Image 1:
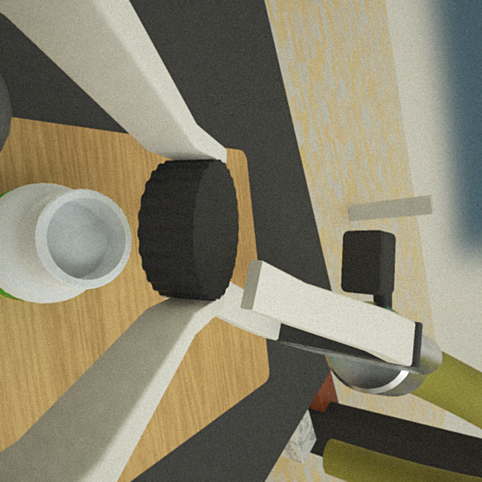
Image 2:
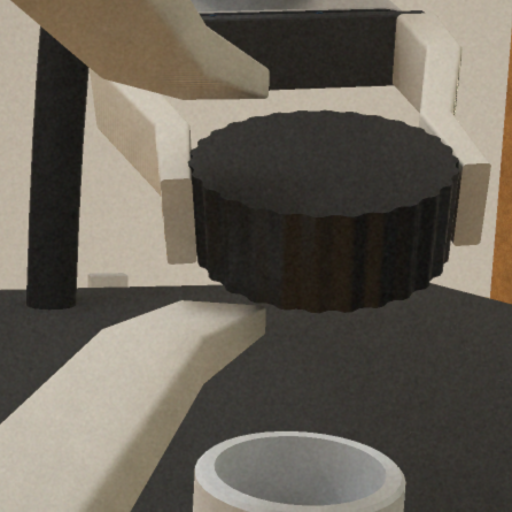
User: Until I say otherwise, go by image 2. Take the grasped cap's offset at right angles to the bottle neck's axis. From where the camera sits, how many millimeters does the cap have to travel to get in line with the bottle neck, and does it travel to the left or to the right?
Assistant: 1.5 mm, to the left
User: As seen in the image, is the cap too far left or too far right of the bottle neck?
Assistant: Too far right
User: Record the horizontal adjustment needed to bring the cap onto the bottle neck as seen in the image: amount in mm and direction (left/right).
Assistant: 1.5 mm left
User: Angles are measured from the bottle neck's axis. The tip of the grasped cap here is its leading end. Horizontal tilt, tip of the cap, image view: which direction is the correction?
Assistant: Left
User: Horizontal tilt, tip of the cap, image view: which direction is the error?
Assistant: Right
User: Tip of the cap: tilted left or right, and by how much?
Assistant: Right by 2°
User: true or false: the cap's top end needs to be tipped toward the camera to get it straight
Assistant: false
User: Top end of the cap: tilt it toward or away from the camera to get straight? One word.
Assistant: away
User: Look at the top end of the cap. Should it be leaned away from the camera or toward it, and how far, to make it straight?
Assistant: Away from the camera, 24 degrees
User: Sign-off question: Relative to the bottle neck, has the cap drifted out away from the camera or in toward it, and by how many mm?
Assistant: In toward the camera, 6.6 mm
